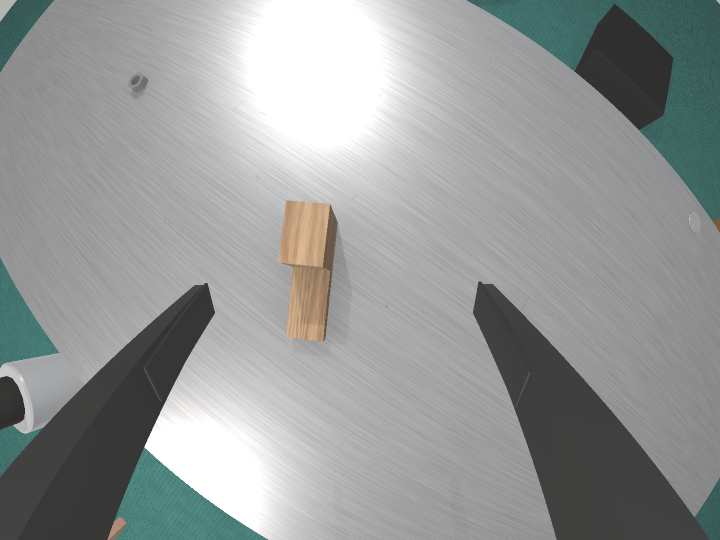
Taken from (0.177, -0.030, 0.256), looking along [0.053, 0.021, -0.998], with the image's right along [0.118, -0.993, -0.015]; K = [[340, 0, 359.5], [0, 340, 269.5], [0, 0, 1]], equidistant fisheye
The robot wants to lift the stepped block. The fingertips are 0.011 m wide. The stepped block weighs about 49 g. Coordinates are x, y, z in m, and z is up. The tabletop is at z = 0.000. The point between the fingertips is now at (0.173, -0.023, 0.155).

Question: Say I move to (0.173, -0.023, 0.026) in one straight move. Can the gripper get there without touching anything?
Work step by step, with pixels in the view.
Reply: Path of the gripper's tip: (339, 299) to (353, 293)
Height above the table: 0.155 m to 0.026 m
Nothing is in the way.
Answer: Yes.

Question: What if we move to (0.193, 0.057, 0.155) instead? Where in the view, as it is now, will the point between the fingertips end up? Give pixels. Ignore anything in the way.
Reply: (132, 212)

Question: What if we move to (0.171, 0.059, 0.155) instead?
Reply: (121, 272)

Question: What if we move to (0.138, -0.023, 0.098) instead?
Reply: (340, 368)

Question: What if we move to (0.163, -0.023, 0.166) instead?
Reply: (332, 336)

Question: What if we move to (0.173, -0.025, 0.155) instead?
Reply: (347, 300)

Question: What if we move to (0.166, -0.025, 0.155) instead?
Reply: (344, 323)

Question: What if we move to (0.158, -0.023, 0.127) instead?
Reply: (341, 334)

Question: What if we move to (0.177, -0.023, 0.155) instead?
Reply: (341, 285)
